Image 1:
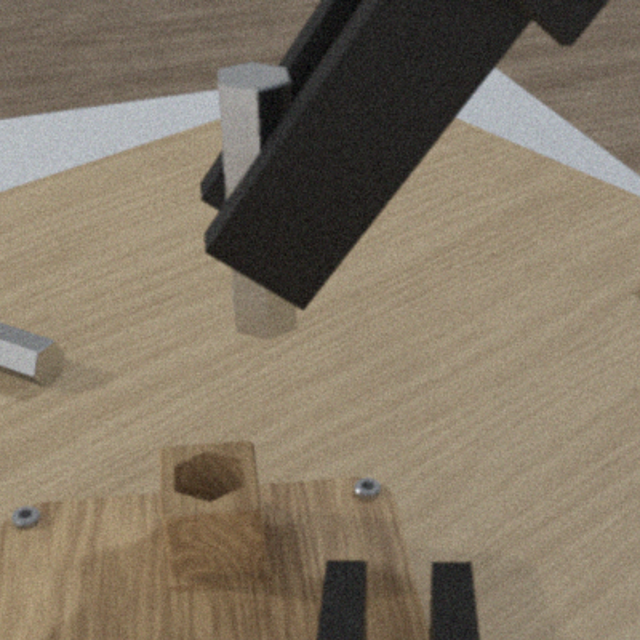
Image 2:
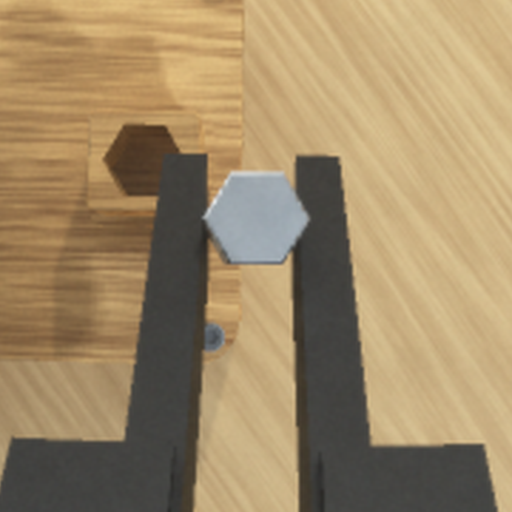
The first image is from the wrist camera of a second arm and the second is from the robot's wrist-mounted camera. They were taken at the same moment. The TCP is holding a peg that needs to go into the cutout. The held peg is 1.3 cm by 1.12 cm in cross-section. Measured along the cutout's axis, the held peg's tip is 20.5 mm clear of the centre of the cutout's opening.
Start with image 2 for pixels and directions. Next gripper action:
Tilt the peg's upper end 2° left, pivoting on its tip. Shift the peg 18 mm left and 13 mm up in the image. Then push it straight in.
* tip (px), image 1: [265, 323]
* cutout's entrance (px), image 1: [208, 475]
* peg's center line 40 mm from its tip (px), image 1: [254, 101]
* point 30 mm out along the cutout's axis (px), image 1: [192, 338]
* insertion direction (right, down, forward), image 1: [-0.02, 0.70, 0.72]
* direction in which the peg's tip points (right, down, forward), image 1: [-0.03, 0.72, 0.69]
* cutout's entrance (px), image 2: [143, 160]
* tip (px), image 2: [244, 229]
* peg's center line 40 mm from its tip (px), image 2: [255, 219]
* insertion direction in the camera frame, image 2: [0.02, 0.10, 0.99]
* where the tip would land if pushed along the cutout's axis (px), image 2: [245, 235]
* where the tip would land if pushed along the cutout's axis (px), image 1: [270, 411]
